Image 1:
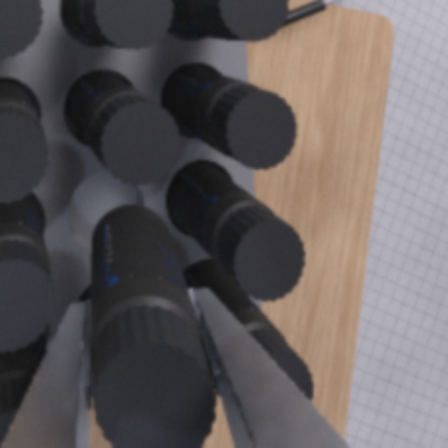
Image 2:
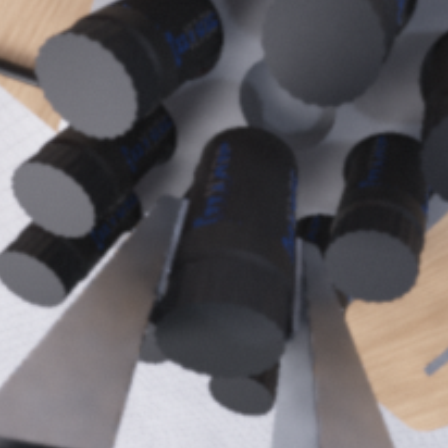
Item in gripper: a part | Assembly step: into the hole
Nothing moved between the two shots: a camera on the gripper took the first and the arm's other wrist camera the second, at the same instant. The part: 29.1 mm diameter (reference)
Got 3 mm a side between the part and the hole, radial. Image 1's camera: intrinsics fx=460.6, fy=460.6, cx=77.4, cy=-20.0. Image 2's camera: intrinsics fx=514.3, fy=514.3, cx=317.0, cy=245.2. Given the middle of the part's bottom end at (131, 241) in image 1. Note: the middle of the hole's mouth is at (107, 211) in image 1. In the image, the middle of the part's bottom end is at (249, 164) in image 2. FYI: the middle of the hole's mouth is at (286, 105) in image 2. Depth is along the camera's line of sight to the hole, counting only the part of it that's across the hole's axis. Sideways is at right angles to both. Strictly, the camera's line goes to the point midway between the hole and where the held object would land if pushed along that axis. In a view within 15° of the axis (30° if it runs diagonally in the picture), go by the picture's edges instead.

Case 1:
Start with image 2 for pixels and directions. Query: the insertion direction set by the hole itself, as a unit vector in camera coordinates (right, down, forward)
[0.22, -0.61, 0.76]
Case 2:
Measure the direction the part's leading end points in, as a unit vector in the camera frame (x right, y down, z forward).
[0.00, -0.70, 0.72]
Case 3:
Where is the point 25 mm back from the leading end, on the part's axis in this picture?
(240, 219)
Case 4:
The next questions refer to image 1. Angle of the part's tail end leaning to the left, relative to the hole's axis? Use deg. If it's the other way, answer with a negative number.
13
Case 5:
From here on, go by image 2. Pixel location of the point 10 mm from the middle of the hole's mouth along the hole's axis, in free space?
(279, 118)
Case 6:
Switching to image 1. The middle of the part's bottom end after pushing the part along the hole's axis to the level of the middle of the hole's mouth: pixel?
(106, 201)
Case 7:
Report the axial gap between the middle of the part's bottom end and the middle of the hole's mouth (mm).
35.2
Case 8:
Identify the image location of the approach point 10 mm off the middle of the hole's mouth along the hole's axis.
(113, 222)
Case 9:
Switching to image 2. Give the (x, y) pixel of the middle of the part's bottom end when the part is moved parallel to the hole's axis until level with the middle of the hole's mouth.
(281, 115)
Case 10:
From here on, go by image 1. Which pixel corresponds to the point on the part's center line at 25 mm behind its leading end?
(137, 287)
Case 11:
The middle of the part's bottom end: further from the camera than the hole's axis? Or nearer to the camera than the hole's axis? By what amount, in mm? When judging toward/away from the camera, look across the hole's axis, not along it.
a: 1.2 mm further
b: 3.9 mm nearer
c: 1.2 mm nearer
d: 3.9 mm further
b
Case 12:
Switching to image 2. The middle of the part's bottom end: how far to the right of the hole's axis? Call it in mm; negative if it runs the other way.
-2.2
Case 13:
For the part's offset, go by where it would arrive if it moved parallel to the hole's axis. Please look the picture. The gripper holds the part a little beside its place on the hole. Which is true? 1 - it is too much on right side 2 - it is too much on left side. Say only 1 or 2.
2
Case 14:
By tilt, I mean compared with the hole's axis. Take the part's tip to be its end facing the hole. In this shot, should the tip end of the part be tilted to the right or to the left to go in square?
It should be tilted to the right.
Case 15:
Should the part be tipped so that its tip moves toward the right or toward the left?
Its tip should move toward the right.
